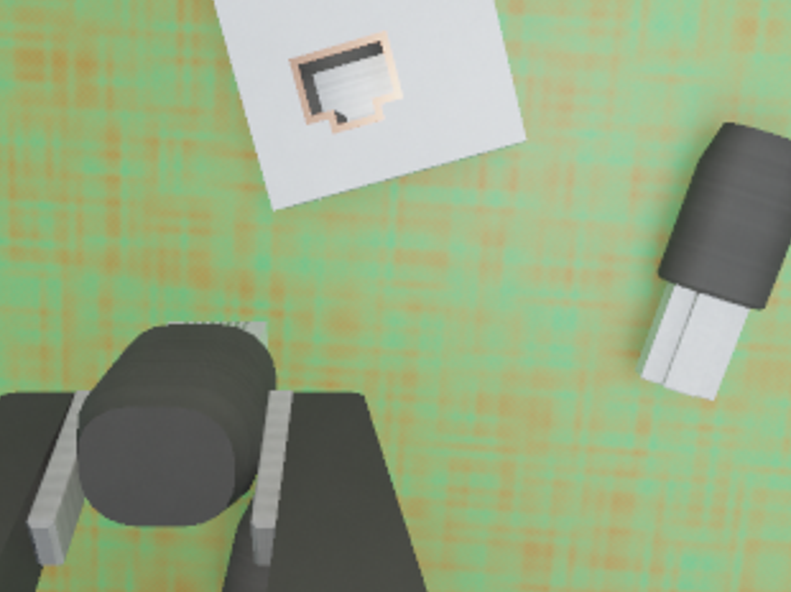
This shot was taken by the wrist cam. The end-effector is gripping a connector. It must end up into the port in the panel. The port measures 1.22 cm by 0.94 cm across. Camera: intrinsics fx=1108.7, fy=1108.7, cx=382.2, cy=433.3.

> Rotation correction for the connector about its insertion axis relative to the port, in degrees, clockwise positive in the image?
-15
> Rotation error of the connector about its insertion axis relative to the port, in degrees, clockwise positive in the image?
+15
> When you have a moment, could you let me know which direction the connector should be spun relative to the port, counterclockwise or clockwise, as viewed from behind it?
Counterclockwise
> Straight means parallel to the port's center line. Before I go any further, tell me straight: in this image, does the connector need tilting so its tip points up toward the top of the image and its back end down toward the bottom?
No
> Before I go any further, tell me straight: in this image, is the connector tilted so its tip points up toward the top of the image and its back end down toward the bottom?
Yes
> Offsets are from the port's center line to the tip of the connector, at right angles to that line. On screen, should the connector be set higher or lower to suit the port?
higher
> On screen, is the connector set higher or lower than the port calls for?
lower
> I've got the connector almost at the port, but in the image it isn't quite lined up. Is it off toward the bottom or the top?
bottom
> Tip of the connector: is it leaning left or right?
Left.
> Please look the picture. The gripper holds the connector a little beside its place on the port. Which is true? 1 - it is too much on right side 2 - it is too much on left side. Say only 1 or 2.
2
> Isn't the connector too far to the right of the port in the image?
No
